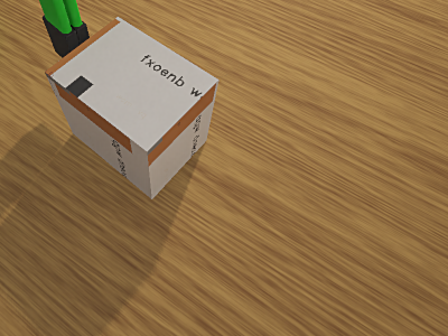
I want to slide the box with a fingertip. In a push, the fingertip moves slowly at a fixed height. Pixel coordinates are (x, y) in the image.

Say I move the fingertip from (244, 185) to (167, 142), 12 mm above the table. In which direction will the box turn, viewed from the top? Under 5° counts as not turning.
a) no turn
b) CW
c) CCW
a
